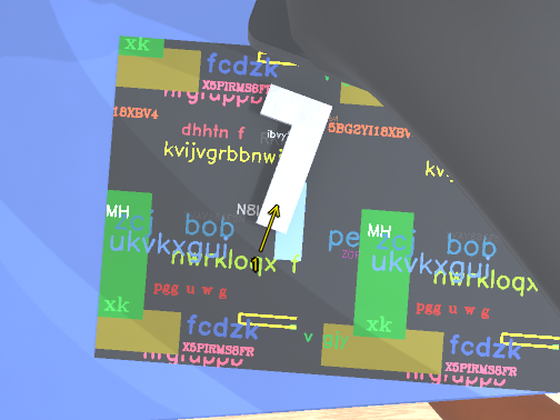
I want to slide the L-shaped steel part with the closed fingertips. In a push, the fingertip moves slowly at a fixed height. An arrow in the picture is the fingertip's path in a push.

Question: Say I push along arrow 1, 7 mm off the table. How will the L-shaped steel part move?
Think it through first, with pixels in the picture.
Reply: The push goes from (260, 250) to (276, 206).
In the picture, it goes mostly up.
The center of mass is at (291, 152).
The push's line passes through the center of mass.
Pushing up, through the center of mass, slides it with almost no turn.
Answer: It slides along with almost no turn.
